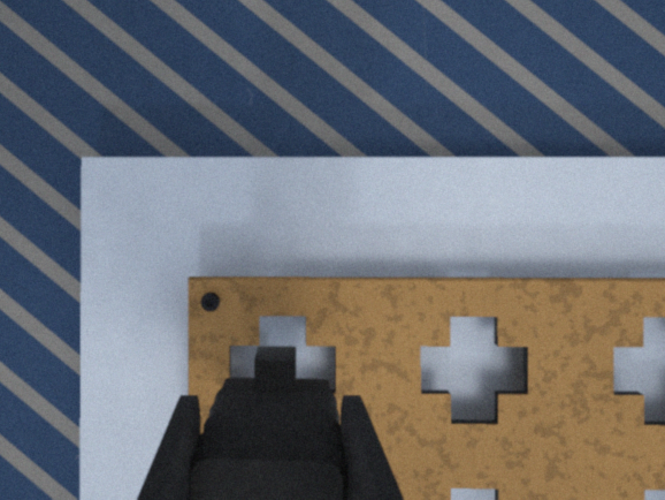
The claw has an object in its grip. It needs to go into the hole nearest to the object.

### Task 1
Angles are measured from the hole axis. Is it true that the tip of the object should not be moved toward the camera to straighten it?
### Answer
No
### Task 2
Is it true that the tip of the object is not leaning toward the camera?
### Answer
Yes
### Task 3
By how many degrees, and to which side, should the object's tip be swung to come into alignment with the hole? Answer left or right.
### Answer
2 degrees, left
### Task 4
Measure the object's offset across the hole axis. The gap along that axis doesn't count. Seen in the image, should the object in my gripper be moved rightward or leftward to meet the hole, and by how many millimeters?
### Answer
Rightward, 1.2 mm
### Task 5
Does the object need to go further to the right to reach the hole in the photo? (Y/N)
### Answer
Y
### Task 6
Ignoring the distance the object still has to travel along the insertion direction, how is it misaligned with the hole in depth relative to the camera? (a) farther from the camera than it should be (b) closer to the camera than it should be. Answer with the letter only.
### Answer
a
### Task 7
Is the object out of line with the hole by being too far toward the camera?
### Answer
No
